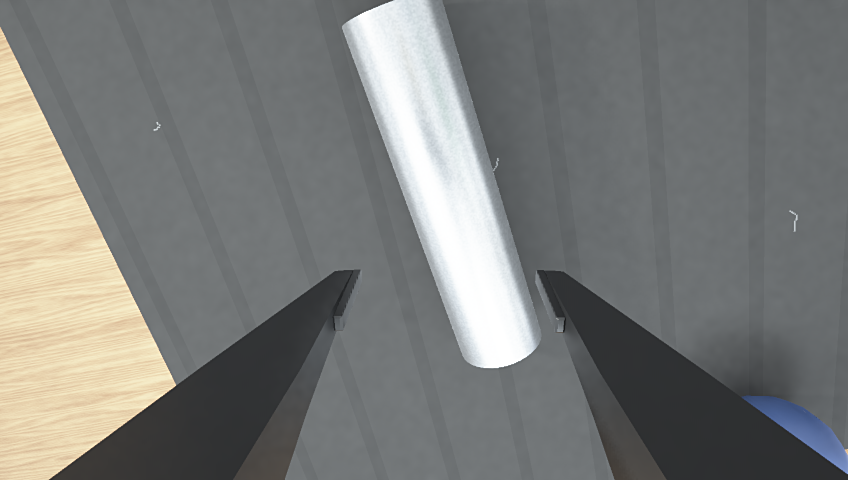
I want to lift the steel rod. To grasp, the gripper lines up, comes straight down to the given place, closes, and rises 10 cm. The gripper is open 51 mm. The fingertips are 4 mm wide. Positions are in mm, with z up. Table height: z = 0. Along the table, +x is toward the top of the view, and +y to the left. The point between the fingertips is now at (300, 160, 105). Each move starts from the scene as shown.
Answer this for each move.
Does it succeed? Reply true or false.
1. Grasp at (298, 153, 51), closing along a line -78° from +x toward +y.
false
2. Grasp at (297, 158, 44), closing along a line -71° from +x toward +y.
false
